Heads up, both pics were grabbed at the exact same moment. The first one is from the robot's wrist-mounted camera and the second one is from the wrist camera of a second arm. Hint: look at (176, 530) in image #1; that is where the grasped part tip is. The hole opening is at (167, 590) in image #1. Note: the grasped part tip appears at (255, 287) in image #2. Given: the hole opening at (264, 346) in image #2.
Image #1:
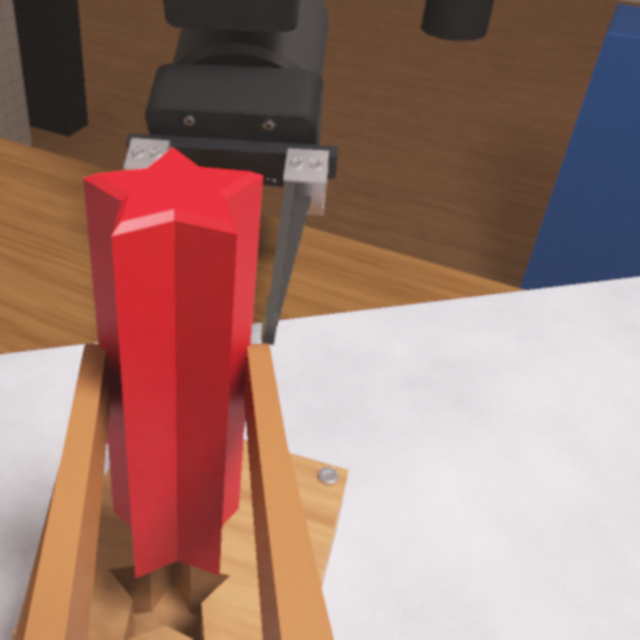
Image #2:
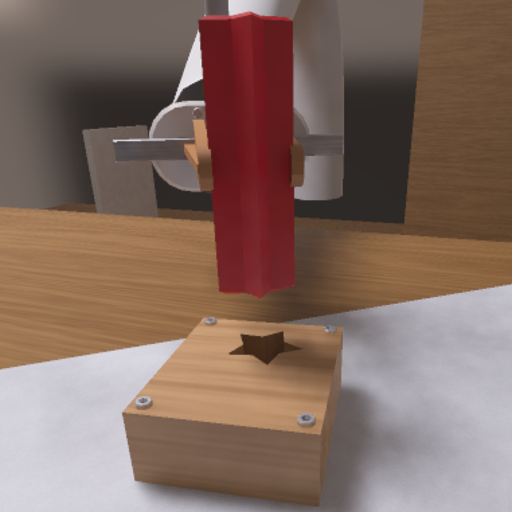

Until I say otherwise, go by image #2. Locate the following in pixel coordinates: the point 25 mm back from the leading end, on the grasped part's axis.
(253, 226)
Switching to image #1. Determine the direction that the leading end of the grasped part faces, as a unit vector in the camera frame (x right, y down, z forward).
[0.00, 0.80, 0.60]
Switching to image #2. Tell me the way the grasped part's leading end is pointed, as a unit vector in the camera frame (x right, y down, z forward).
[0.02, 0.91, 0.42]
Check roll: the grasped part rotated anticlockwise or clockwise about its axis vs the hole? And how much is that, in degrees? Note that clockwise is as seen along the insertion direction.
5° anticlockwise
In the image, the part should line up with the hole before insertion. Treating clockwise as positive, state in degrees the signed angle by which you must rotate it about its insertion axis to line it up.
+5°
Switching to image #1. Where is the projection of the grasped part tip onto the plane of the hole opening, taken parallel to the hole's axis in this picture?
(177, 592)
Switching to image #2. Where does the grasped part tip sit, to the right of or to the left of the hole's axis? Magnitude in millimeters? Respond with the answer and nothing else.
2.6 mm left
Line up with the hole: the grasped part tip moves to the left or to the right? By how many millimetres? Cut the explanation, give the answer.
2.6 mm right
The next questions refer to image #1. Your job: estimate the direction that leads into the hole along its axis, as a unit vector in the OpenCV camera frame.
[0.00, 0.80, 0.60]
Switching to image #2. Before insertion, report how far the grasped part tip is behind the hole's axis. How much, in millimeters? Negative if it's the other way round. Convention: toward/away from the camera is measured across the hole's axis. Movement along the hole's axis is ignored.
0.3
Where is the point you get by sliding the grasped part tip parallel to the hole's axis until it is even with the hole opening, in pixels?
(258, 345)
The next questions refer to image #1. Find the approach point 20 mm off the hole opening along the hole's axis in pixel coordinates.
(166, 546)
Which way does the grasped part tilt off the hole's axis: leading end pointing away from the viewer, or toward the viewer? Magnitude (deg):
0°
